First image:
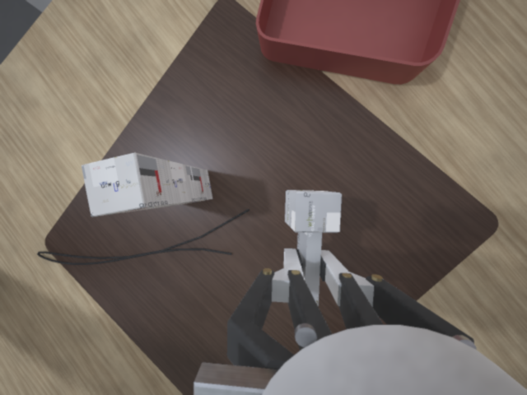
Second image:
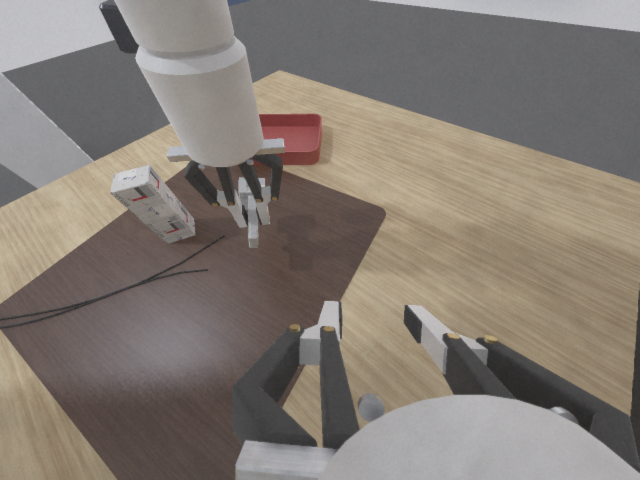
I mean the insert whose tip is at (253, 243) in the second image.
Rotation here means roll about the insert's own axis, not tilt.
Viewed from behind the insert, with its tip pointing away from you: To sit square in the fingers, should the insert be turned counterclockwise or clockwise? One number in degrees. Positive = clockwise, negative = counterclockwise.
9

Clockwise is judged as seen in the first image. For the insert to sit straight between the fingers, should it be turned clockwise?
Yes

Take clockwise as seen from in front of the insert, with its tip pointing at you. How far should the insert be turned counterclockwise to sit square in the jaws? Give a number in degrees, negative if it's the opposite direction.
9
